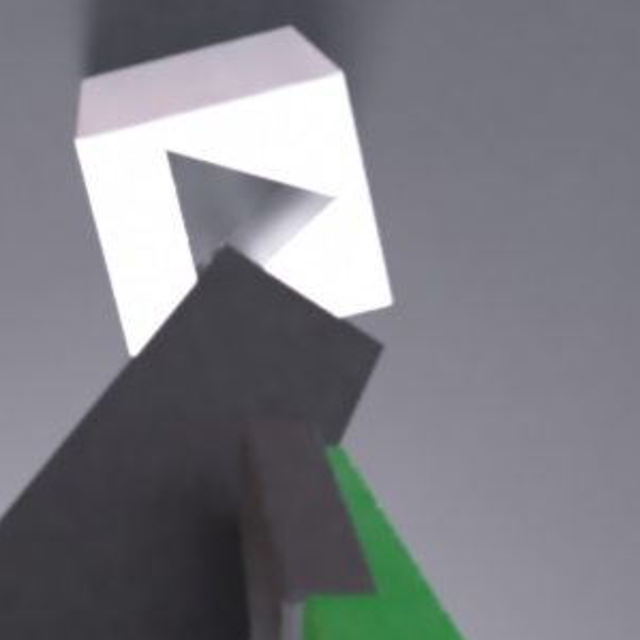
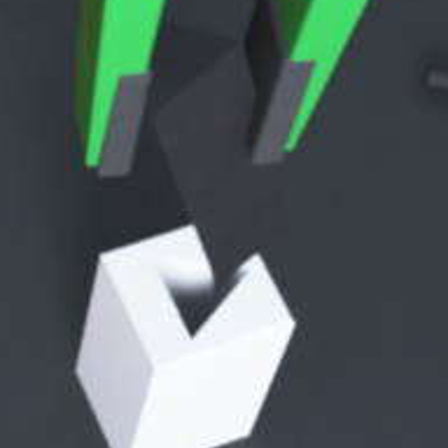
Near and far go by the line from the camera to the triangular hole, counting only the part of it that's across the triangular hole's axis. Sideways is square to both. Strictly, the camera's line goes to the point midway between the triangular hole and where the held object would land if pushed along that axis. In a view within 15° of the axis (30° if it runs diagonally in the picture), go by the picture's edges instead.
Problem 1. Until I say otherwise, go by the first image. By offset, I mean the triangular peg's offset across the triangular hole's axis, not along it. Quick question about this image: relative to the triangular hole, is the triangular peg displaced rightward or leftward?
It's displaced rightward.

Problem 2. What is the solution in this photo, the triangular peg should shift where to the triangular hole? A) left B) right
A

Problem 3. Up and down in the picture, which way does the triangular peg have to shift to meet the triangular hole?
Up

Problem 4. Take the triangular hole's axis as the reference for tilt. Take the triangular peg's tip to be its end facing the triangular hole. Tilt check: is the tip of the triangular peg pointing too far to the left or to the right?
right

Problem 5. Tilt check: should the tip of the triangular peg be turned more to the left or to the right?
left

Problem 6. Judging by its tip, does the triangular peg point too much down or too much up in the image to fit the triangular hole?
up

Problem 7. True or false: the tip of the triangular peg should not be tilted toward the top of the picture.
True

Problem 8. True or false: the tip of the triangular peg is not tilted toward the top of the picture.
False

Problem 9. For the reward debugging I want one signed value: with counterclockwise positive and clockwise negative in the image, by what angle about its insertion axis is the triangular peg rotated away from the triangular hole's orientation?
-14°

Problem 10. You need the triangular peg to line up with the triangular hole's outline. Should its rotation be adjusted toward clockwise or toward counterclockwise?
It should be adjusted toward counterclockwise.
